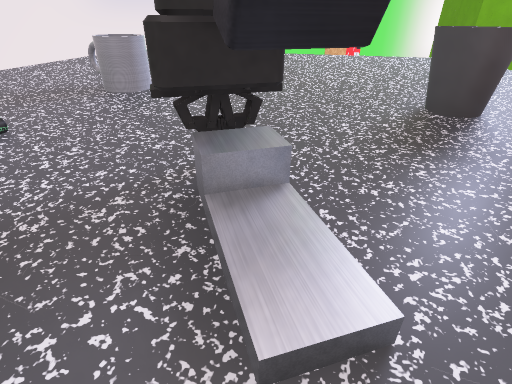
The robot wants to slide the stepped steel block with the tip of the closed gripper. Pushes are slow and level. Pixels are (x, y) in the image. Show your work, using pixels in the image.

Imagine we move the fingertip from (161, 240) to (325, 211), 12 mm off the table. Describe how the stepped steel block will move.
Center of mass: (256, 204)
Looking along the push, its line passes 15 mm right of the center of mass.
Pushing on the right turns it counterclockwise.
Answer: It slides, and turns counterclockwise by about 55° (seen from above).
